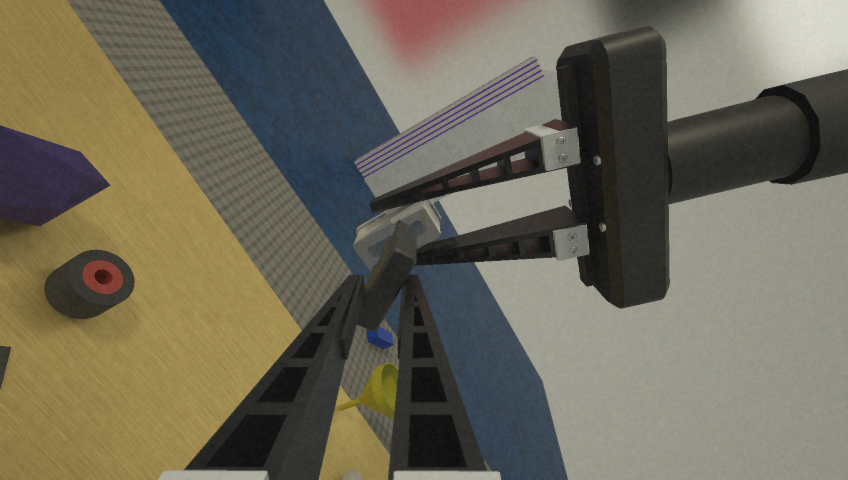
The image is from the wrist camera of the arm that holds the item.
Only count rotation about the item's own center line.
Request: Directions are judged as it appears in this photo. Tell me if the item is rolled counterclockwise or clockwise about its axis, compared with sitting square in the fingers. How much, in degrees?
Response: 29° clockwise
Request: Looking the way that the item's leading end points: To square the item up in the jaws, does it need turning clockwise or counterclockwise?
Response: counterclockwise
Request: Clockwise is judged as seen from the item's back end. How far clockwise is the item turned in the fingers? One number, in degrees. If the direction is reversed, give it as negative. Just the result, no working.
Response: 29
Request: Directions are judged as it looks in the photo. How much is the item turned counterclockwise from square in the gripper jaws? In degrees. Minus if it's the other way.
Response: -29
